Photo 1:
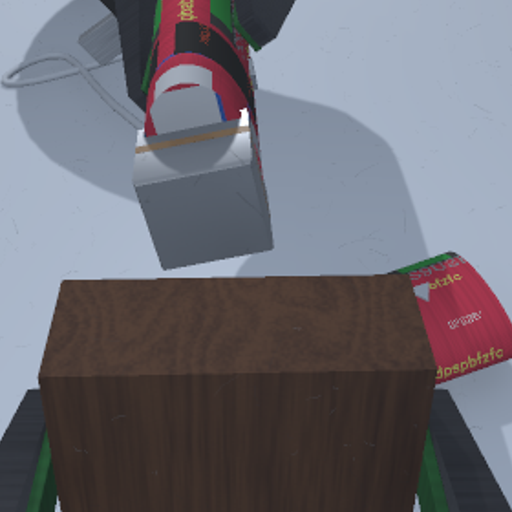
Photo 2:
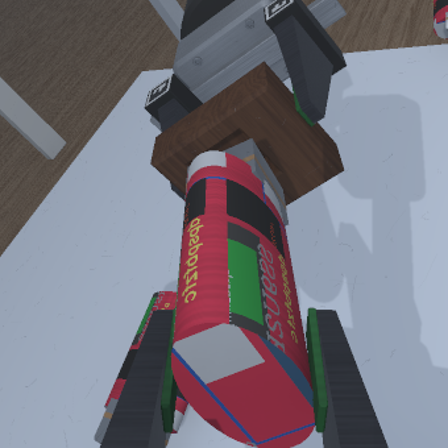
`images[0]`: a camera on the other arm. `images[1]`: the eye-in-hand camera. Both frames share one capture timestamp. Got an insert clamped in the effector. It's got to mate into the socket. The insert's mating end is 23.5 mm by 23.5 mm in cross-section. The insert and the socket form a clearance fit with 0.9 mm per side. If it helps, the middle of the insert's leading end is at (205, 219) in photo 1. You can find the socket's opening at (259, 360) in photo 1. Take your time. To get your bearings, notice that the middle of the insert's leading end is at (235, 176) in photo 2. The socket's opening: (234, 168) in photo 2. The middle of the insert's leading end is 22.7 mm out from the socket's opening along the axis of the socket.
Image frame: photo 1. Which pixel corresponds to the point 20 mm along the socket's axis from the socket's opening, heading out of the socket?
(254, 273)
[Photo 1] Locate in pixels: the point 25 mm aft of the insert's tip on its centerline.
(204, 142)
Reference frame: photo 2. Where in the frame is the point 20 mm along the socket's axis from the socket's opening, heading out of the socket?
(234, 205)
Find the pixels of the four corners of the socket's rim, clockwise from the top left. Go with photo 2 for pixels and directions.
(187, 165), (239, 130), (279, 172), (229, 204)
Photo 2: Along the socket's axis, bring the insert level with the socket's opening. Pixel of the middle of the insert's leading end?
(235, 136)
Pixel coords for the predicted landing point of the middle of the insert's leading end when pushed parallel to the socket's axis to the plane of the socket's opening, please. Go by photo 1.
(202, 313)
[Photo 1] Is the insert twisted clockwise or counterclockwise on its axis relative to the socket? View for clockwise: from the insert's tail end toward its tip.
clockwise
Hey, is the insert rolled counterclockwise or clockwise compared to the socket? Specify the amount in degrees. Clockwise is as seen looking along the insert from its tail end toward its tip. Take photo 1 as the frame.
12 deg clockwise
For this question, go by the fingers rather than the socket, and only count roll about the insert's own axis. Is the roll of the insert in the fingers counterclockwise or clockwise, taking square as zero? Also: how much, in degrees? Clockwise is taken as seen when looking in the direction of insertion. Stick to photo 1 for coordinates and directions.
27 deg counterclockwise
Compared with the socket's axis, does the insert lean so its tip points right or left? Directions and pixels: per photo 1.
right
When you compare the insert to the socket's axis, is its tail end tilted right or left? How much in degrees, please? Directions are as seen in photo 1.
2 deg left
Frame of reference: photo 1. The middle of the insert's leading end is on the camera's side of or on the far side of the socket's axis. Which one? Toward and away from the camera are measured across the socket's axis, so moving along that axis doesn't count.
camera's side
